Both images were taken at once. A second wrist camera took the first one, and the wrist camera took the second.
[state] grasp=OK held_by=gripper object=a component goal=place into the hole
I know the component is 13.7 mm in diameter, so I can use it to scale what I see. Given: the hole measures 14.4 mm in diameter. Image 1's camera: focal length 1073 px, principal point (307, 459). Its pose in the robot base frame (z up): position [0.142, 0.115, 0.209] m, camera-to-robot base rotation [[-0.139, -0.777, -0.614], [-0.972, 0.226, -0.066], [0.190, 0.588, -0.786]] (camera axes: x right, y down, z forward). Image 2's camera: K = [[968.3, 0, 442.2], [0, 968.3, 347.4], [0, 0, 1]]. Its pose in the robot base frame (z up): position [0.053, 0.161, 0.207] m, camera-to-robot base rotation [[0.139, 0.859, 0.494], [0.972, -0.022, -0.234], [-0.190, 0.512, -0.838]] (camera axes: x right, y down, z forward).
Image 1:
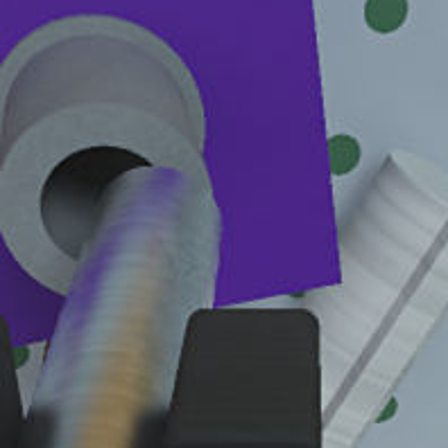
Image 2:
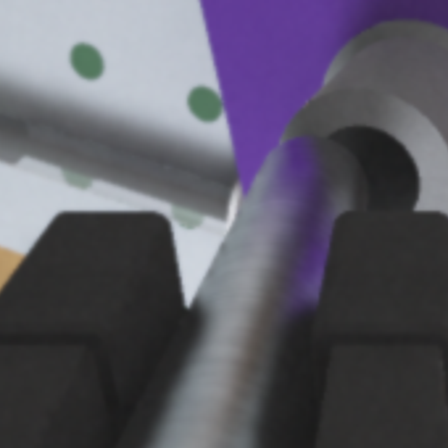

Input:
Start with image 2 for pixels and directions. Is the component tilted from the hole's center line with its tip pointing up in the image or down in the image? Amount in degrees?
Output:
Down, 3 degrees
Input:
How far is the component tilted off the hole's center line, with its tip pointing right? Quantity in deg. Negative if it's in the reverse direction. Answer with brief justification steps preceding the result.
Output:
Tip at (313, 190)
50 mm back along its center line: (238, 405)
If it were straight, that would be at (125, 423)
The difference has a component of 112.9 px right
At about 11.89 px/mm, that's 112.9 / 11.89 = 9.5 mm
Its tail end leans asin(9.5 / 50) = 11° that way, so its tip points left
Answer: -11
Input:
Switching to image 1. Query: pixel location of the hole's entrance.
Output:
(106, 208)
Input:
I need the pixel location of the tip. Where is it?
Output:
(159, 225)
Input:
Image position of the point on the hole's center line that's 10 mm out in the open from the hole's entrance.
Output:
(111, 247)
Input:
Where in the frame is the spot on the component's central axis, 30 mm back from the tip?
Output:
(121, 386)
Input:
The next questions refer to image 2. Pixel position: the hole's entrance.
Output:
(365, 180)
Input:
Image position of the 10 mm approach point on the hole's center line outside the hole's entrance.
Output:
(343, 211)
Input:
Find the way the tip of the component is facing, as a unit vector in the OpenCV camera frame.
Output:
[0.00, -0.48, 0.88]
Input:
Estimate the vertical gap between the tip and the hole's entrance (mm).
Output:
4.9 mm
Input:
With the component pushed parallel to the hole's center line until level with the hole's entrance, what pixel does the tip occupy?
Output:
(324, 175)
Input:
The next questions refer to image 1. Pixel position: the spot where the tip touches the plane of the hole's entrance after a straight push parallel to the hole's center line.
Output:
(155, 207)
